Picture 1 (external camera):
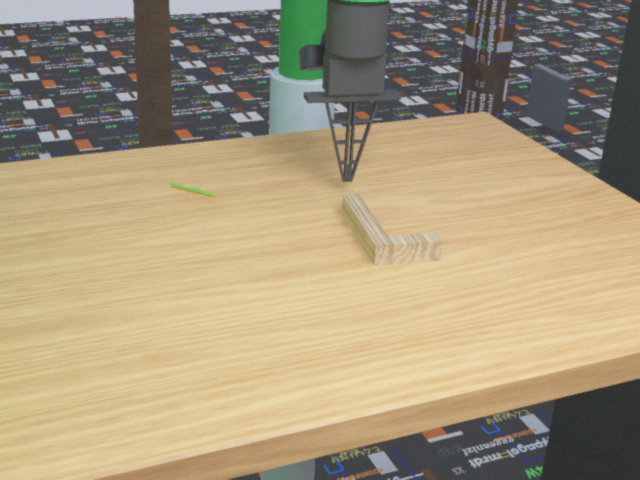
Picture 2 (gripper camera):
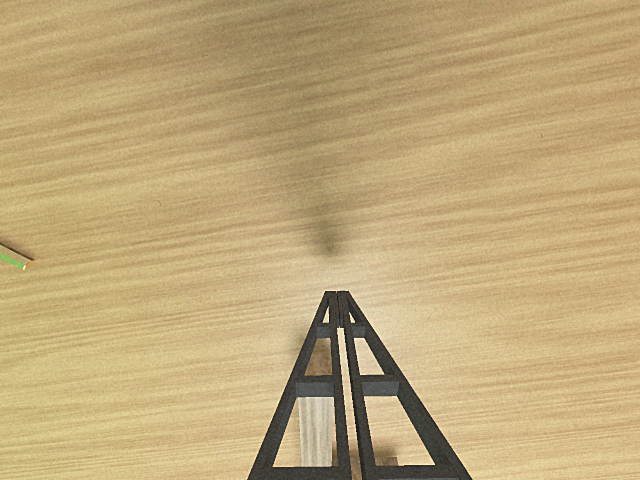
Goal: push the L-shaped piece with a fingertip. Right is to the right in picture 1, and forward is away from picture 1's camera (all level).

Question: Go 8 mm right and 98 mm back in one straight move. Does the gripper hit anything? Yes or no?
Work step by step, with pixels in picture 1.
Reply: Path of the gripper's tip: [347, 181] to [358, 222]
Height above the table: 14 mm to 14 mm
After 46 mm, a finger hits the L-shaped piece at [356, 193].
Answer: Yes
